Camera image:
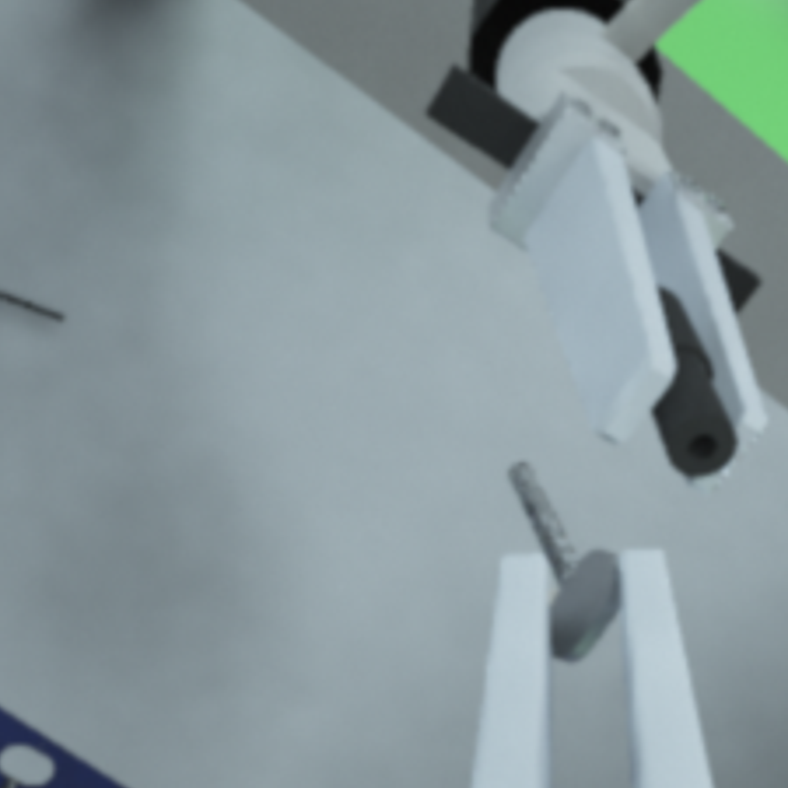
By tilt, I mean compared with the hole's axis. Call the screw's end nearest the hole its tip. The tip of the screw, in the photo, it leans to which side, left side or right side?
left
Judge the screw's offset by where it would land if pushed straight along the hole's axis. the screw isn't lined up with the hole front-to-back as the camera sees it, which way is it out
forward, toward the camera
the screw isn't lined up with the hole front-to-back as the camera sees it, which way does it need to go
back, away from the camera
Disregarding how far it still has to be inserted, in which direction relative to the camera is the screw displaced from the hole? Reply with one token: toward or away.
toward
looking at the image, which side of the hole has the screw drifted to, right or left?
left
